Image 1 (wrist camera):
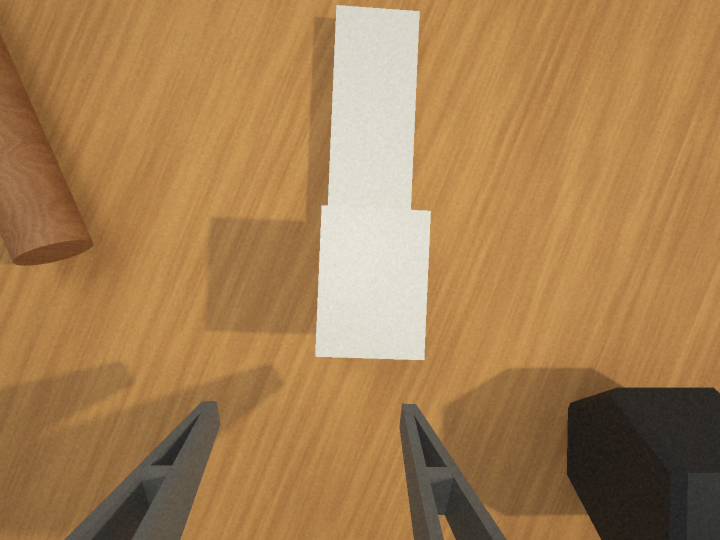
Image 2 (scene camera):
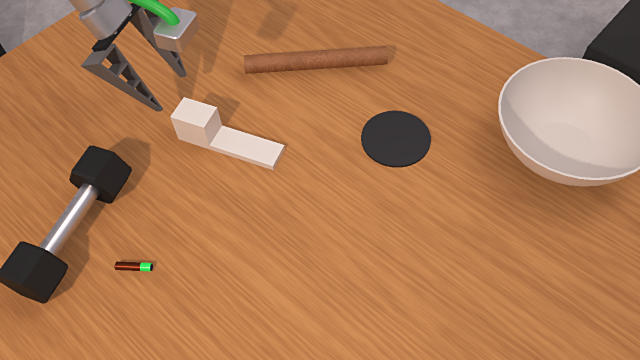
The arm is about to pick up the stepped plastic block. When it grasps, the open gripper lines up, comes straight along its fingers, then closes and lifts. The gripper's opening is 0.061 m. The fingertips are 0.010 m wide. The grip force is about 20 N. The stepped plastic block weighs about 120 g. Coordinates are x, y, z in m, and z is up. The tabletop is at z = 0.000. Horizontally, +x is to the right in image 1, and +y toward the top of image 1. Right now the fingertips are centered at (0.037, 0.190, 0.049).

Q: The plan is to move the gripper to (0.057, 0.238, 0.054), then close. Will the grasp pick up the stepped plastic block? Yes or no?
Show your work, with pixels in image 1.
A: Open fingertips: (273, 268) and (460, 274)
Their height above the table: 0.054 m
Way in: clear.
Between the pads: nothing. They close 0.004 m short of it.
Answer: No
